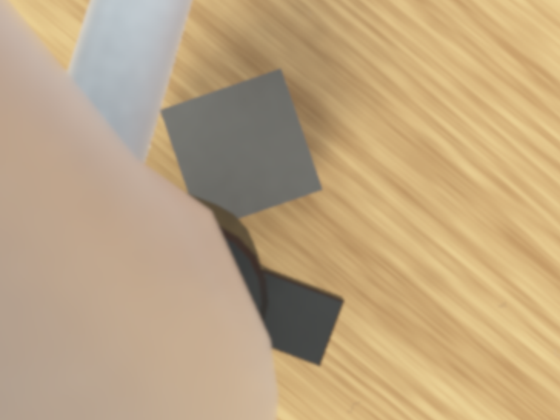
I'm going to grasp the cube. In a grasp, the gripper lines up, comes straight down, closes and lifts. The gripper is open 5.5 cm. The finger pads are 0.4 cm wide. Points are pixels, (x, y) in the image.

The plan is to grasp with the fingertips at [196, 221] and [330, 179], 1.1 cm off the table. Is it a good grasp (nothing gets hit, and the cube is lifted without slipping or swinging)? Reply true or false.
true
